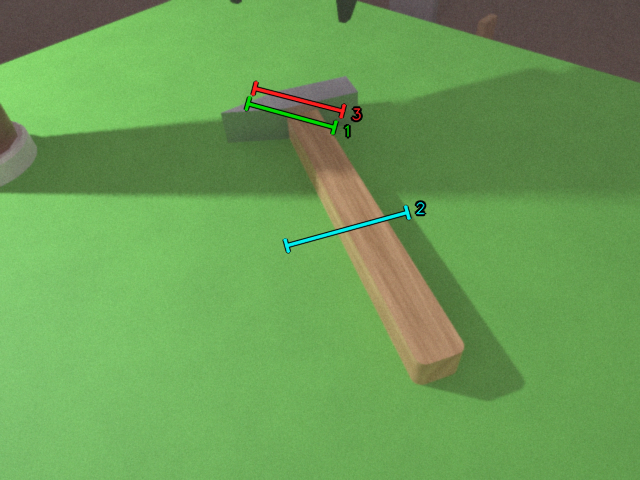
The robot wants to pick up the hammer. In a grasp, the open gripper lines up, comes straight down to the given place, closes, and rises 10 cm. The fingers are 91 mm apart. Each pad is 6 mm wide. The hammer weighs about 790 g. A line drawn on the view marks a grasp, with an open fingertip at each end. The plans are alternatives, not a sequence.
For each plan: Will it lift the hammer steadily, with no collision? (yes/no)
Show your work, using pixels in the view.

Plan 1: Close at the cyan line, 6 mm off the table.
Open fingertips: (286, 245) and (407, 212)
Way in: clear.
The fingers overlap it by 17 mm from their tips.
Width at the pads: 27 mm
Once gripped, the pads press on it head-on.
Weight: about 790 g
Center of mass: (307, 120), 130 mm horizontally from the middle of where it's gripped
That's more twist than the pads can resist.
Answer: no

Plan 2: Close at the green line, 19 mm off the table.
Open fingertips: (247, 103) and (334, 127)
Way in: clear.
The fingers overlap it by 12 mm from their tips.
They meet a corner or a slope.
That's too steep for friction to hold.
Answer: no
